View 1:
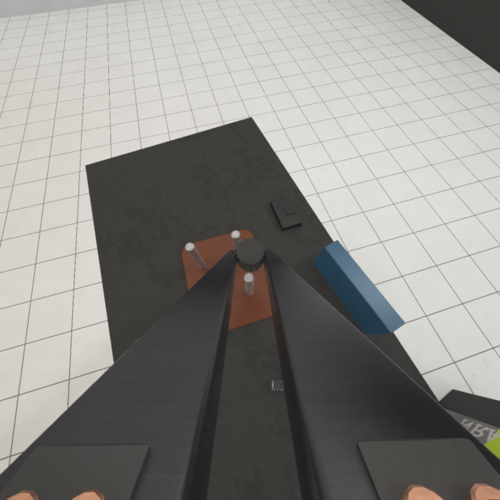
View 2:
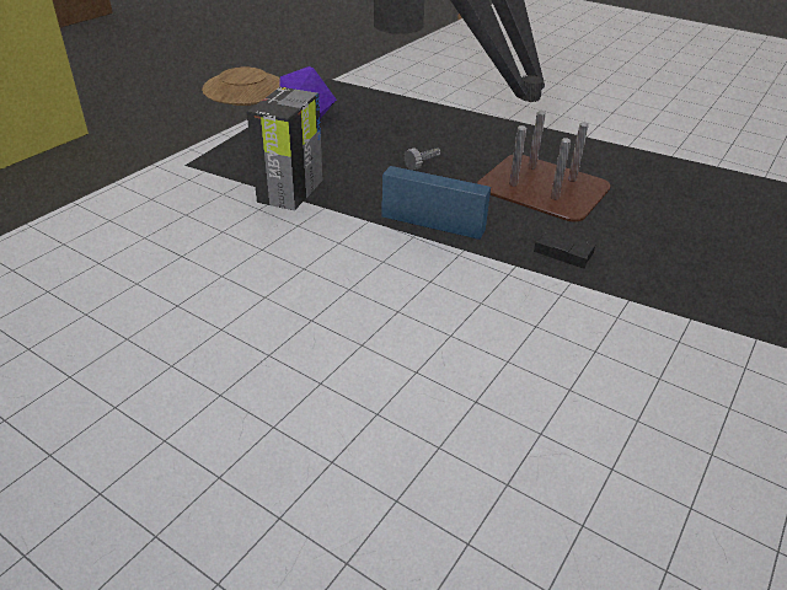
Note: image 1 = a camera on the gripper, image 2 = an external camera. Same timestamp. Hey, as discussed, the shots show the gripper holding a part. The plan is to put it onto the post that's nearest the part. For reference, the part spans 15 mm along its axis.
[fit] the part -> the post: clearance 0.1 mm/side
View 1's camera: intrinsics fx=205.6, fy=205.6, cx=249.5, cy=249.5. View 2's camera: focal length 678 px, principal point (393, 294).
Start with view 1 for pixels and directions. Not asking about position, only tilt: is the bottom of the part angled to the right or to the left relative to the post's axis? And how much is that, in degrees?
0°
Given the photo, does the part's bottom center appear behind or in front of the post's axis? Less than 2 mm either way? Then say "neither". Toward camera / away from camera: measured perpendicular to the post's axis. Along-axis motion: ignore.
behind
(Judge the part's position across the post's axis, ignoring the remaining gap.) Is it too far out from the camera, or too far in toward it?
Too far out from the camera, 3.7 mm.
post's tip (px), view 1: (249, 276)
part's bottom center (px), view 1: (250, 259)
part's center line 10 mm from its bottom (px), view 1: (250, 254)
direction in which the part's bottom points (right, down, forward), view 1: [0.01, 0.40, 0.92]
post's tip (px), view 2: (522, 127)
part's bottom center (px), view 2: (529, 97)
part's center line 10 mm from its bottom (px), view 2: (531, 85)
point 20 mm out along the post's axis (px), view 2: (525, 103)
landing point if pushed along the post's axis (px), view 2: (524, 128)
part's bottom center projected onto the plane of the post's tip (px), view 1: (250, 272)
